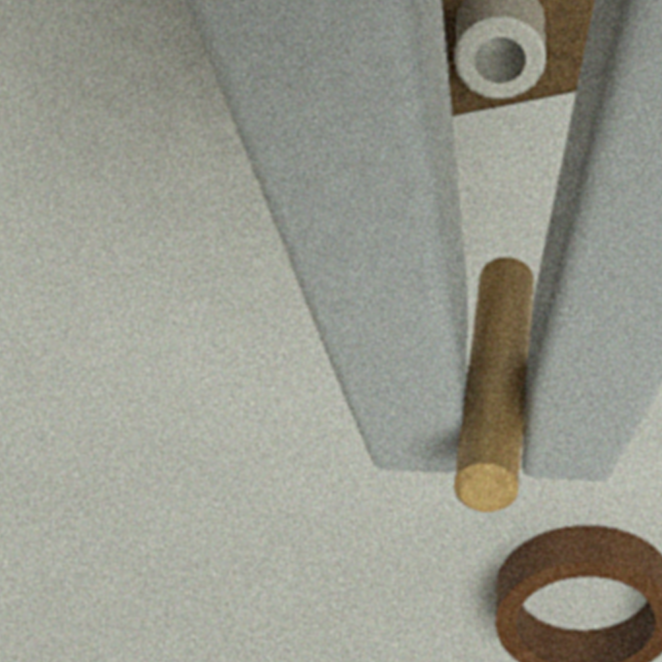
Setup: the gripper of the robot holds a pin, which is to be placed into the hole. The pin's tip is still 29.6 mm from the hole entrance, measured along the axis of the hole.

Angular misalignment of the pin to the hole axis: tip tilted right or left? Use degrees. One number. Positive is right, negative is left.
3
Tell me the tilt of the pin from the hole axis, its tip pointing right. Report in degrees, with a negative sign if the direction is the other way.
3
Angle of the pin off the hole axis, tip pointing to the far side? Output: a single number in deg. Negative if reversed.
3
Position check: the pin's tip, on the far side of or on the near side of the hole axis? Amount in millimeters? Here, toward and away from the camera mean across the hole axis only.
Far side, 4.1 mm
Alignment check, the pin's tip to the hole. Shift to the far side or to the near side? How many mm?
Near side, 4.1 mm
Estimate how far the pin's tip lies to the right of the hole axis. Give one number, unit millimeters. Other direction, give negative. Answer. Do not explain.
0.6
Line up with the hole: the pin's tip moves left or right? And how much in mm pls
Left, 0.6 mm
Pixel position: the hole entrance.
(500, 60)
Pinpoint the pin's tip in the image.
(506, 276)
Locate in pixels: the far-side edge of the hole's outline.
(500, 83)
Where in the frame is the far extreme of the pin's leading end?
(506, 294)
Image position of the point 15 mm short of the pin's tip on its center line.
(496, 380)
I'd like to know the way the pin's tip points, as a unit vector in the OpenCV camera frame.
[0.11, -0.66, 0.74]
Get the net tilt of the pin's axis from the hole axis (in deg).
5°
